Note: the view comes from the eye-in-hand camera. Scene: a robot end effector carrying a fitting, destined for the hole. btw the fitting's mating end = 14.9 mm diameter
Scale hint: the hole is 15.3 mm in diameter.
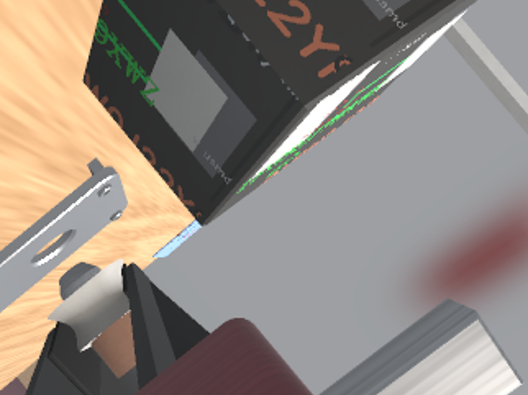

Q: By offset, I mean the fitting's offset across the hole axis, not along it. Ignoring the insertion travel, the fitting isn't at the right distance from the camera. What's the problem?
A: It's too far from the camera.

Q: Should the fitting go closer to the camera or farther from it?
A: Closer

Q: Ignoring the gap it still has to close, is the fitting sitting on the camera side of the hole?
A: No
